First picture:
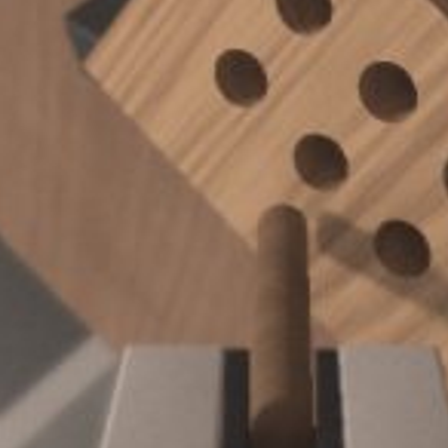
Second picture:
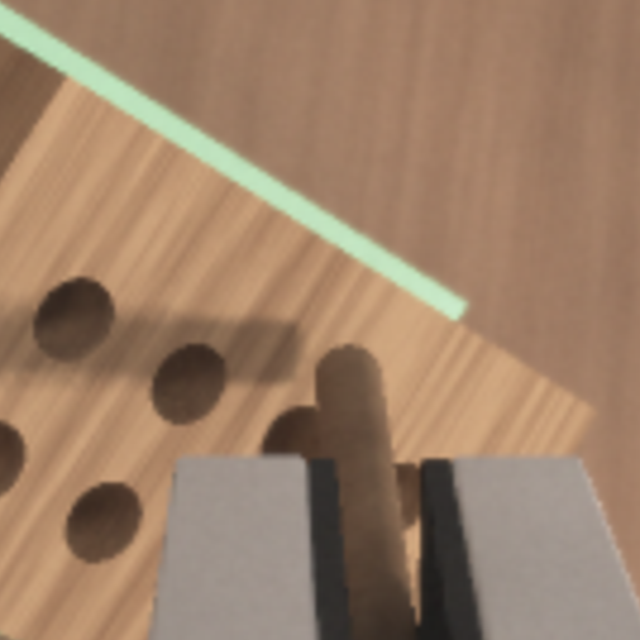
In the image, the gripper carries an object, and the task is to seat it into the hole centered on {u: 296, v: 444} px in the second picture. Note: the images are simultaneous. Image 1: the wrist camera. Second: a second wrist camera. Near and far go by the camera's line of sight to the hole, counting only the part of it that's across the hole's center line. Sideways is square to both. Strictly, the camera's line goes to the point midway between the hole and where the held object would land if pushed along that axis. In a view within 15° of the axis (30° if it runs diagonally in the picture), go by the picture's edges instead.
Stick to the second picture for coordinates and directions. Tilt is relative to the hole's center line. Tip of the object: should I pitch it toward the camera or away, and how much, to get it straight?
Toward, 23.4°
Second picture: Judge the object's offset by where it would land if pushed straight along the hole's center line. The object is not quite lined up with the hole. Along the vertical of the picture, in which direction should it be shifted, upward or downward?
Downward
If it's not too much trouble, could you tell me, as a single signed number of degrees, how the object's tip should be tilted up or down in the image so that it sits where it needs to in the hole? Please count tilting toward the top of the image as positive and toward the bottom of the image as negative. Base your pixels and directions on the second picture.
-19.5°
